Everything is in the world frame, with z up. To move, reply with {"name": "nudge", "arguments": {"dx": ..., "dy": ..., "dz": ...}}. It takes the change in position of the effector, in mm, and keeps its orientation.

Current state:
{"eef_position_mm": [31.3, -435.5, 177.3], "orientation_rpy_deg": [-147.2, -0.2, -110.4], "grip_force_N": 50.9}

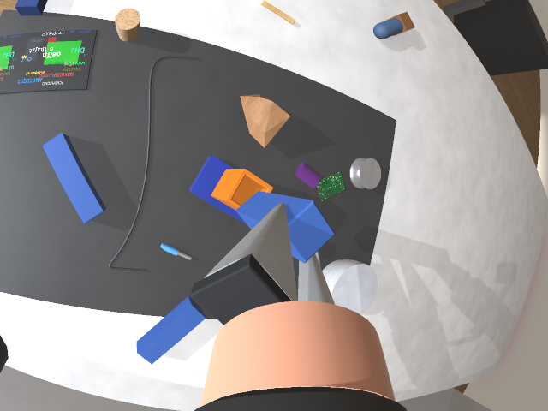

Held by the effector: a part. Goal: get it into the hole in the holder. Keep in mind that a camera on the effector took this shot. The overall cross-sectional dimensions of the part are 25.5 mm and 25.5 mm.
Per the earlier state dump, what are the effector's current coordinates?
[31.3, -435.5, 177.3]
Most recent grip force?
50.9 N
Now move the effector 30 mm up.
{"name": "nudge", "arguments": {"dx": 0.0, "dy": 0.0, "dz": 30.0}}
